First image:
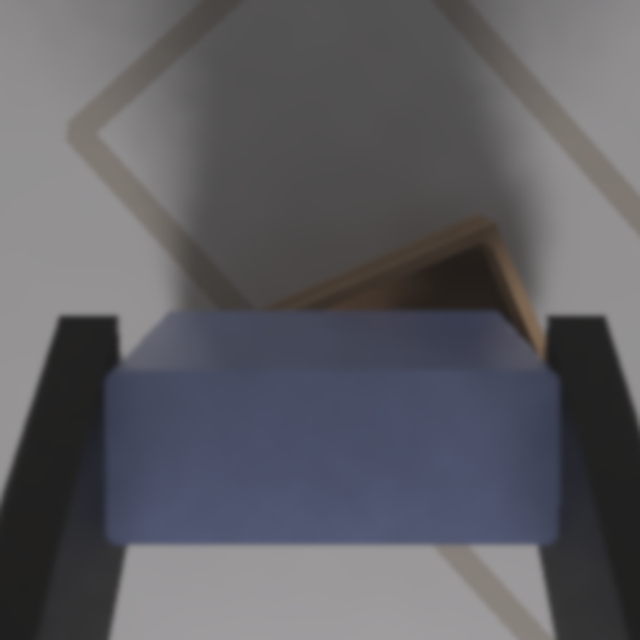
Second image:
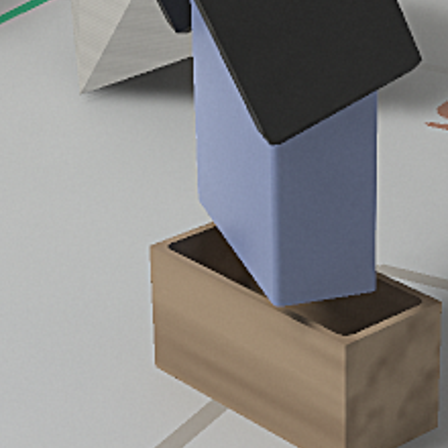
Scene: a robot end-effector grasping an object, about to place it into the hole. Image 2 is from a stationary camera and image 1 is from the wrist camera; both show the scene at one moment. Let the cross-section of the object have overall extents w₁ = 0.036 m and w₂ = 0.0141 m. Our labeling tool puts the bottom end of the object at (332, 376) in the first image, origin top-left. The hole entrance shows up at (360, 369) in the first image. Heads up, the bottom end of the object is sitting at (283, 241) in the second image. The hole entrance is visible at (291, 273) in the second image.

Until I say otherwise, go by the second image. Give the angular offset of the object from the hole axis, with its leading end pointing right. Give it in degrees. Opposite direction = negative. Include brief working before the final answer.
Leading end at (283, 241)
10 mm back along its center line: (282, 174)
If it were straight, that would be at (282, 174)
The difference has a component of 0.1 px left
At about 7.49 px/mm, that's 0.1 / 7.49 = 0.0 mm
Its rear end leans asin(0.0 / 10) = 0° that way
Answer: 0
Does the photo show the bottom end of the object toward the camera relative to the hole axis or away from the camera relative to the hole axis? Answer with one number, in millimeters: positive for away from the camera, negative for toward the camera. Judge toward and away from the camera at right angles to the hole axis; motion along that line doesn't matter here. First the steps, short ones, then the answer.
Leading end at (283, 241), hole at (291, 273)
Gap along the axis ≈ 3.3 mm
Pushed straight in, it lands at (283, 264)
Its miss has a component of 9.1 px away from the camera
Scale that way ≈ 3.28 px/mm
Offset = 9.1 / 3.28 = 2.8 mm
Answer: 2.8
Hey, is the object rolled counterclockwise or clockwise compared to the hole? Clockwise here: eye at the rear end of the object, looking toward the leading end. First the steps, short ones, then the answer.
Across its leading end, its midline runs from (233, 249) to (331, 234)
Matched to the hole, that would run from (244, 257) to (320, 226)
So it's rolled about 24° clockwise
Answer: clockwise
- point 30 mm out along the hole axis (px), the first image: (366, 421)
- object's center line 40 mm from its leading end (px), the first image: (332, 456)
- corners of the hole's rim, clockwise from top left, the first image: (176, 375), (489, 238), (543, 364), (232, 499)
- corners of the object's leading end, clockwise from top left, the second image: (196, 197), (290, 183), (378, 290), (275, 307)
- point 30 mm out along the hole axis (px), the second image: (289, 63)
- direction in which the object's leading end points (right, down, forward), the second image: [0.00, 0.87, 0.50]
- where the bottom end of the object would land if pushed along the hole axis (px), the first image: (332, 371)
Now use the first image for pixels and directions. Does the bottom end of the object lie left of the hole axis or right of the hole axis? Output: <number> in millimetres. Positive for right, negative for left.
-3.0
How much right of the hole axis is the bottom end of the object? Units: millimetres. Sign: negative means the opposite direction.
-3.0
